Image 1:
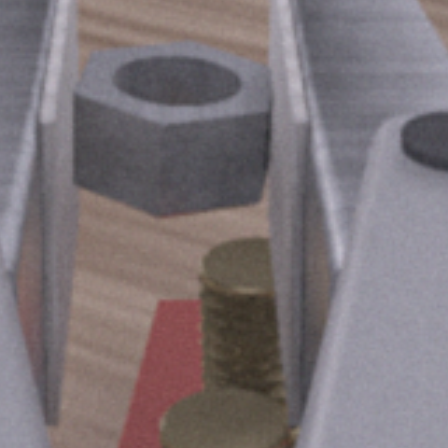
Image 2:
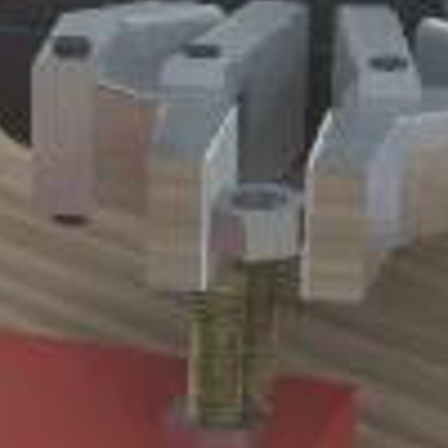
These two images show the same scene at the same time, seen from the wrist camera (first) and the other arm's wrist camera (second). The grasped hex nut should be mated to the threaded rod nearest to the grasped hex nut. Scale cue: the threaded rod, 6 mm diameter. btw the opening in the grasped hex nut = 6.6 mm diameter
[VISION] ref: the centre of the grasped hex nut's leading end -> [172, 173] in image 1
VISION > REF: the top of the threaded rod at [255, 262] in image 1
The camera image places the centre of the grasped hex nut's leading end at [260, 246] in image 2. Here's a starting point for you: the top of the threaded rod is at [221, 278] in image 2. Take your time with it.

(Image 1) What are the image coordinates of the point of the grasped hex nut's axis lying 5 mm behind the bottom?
[177, 82]

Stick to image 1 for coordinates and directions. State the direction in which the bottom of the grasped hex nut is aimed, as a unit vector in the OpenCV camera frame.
[-0.05, 0.97, 0.25]

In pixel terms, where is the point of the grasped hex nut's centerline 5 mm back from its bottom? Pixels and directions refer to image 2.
[259, 201]

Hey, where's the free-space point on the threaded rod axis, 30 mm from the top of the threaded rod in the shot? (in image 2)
[238, 2]

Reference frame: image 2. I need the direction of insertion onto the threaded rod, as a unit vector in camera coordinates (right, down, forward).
[-0.08, 0.95, 0.31]

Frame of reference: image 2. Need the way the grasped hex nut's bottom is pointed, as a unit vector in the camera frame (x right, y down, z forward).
[0.00, 0.95, 0.31]

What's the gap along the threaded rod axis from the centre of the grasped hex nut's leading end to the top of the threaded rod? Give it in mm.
4.4 mm

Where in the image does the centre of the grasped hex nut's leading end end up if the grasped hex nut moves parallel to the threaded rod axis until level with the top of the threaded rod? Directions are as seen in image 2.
[258, 286]

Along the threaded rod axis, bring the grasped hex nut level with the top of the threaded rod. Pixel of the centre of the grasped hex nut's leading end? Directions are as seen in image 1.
[175, 253]

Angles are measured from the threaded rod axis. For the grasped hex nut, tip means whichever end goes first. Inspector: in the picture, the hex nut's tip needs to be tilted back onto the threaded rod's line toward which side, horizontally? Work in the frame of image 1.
Right

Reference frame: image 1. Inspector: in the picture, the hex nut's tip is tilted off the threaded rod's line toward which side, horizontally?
Left

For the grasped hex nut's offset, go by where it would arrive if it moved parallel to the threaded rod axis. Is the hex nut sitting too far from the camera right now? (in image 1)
Yes

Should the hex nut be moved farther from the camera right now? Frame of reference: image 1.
No

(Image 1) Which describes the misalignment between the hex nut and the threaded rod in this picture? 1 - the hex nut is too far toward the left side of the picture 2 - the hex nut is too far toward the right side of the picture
1
